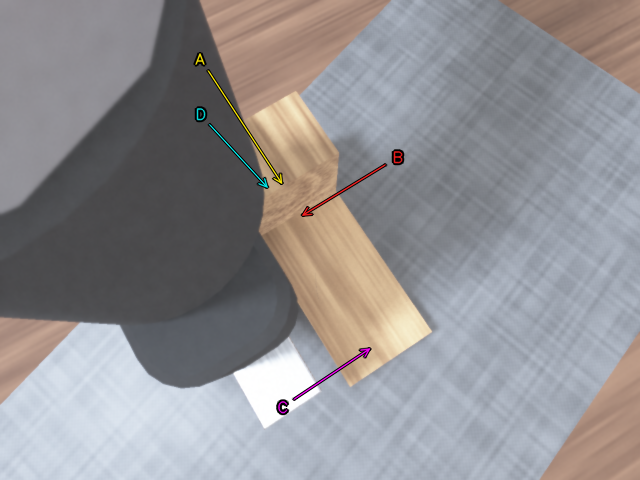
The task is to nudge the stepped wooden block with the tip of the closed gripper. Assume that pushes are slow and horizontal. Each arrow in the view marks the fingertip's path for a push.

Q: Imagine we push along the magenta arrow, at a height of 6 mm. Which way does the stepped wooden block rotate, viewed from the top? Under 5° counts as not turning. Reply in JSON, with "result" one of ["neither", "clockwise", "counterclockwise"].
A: {"result": "counterclockwise"}
